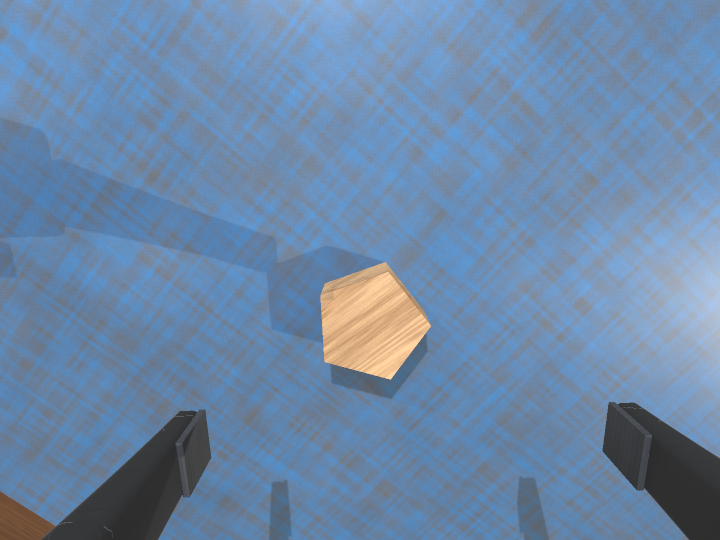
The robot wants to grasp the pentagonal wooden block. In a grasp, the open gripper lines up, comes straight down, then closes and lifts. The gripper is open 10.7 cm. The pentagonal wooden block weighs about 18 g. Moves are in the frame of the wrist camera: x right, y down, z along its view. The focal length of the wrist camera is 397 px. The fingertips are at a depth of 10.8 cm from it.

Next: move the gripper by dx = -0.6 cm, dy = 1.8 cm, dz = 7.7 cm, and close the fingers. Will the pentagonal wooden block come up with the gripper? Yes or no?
No

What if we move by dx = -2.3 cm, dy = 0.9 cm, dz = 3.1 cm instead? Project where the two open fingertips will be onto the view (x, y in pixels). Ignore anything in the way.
(176, 421) and (482, 415)

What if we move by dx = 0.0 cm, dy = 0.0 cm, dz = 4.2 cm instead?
(250, 387) and (535, 382)

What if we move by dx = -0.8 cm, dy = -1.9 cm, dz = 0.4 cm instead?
(185, 358) and (565, 350)

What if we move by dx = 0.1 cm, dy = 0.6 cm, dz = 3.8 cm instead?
(251, 406) and (543, 401)
